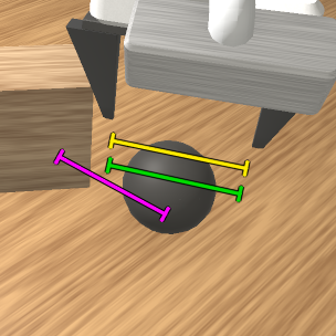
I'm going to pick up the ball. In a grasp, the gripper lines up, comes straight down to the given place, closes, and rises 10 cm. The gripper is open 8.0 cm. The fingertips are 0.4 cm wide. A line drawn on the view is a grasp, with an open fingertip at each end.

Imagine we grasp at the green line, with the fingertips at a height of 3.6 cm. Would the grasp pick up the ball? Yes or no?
Yes
